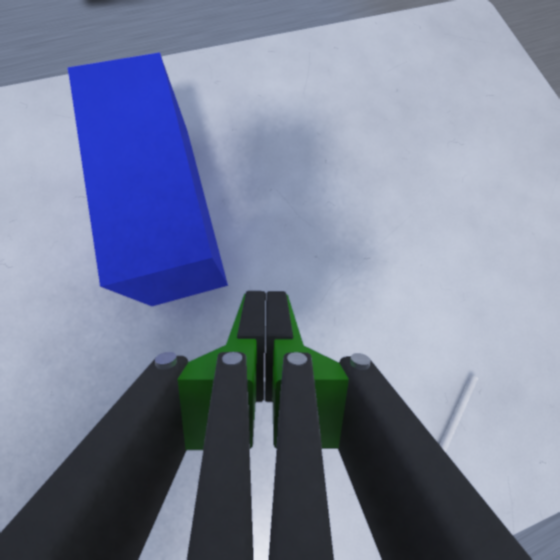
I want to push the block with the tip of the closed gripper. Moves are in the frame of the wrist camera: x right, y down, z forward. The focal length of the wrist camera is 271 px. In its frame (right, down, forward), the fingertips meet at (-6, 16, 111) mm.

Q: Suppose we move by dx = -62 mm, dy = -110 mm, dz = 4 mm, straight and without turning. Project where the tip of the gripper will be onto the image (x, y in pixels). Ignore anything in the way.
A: (120, 58)

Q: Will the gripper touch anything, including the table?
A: Yes
